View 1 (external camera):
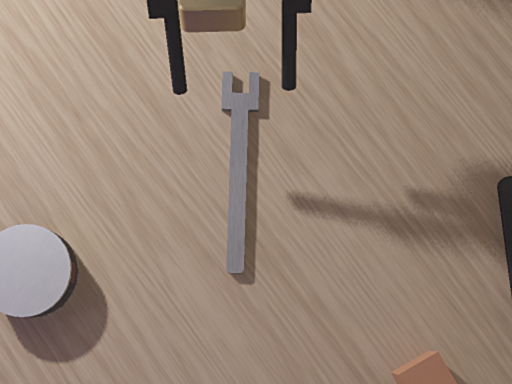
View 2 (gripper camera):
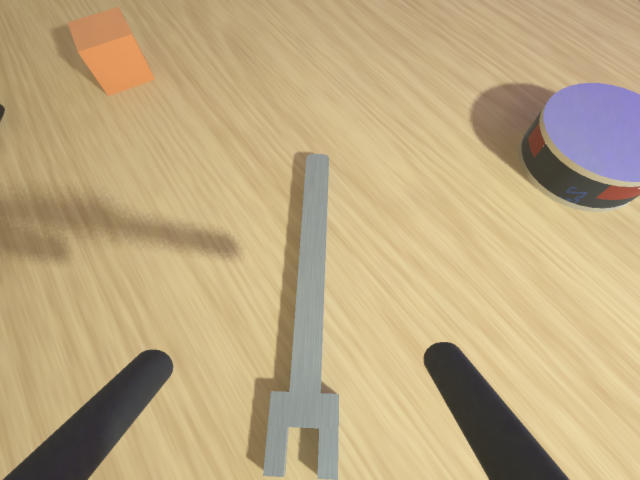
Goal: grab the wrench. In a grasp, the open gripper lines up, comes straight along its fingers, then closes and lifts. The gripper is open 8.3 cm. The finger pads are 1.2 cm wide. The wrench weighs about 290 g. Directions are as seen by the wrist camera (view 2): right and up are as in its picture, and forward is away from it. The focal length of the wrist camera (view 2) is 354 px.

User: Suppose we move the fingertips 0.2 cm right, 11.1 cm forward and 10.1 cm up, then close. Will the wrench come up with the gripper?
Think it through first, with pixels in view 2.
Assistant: Open fingertips: (247, 147) and (376, 143)
Their height above the table: 3.7 cm
Way in: clear.
Between the pads: nothing. They close 2.9 cm short of it.
Answer: No

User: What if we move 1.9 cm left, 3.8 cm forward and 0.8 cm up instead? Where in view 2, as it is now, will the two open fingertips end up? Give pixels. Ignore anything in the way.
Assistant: (166, 316) and (355, 311)

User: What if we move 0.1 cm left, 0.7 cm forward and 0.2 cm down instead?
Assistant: (179, 364) and (415, 358)

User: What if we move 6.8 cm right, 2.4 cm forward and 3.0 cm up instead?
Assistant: (367, 268) and (576, 262)

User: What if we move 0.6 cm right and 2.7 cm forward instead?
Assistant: (216, 341) and (419, 336)
